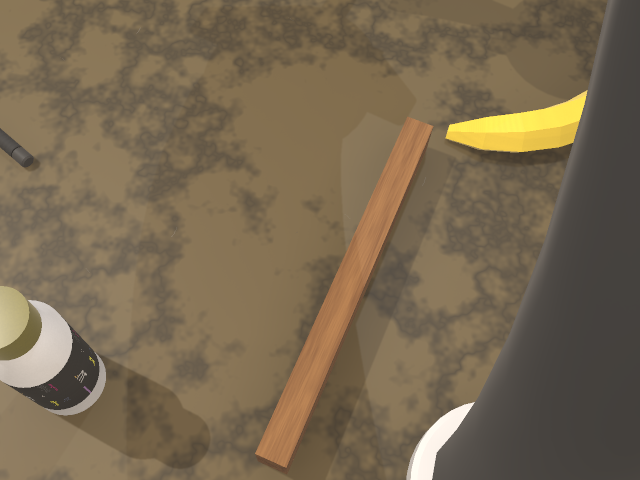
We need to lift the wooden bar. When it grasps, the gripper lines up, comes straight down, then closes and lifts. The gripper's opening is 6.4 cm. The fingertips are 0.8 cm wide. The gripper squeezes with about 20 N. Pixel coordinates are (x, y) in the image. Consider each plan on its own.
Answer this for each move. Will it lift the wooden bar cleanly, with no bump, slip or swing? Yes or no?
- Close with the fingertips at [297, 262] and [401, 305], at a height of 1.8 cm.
Yes
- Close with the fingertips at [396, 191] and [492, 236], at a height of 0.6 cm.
No
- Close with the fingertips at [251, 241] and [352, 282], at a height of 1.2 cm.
No
